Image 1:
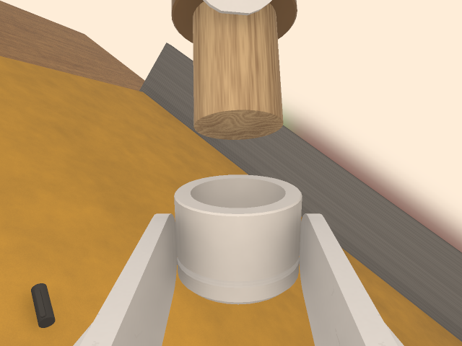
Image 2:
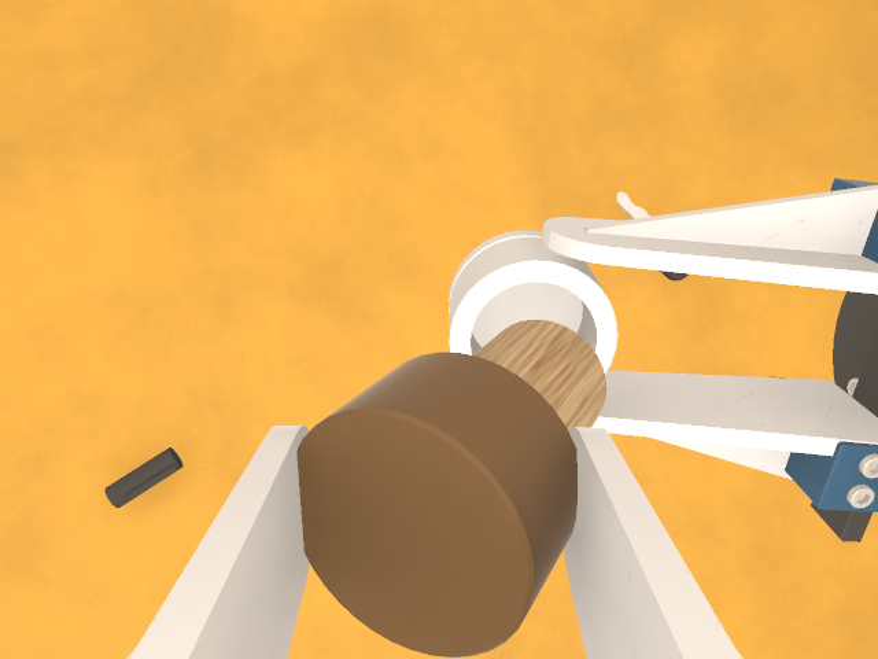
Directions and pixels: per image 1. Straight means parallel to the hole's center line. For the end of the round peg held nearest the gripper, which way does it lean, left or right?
left
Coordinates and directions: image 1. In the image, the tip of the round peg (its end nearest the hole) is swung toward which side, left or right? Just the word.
right
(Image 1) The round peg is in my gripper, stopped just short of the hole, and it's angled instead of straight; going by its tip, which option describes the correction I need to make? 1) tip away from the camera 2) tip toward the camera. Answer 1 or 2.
1
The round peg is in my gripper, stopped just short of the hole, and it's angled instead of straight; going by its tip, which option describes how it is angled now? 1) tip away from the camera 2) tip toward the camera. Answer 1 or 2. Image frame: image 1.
2
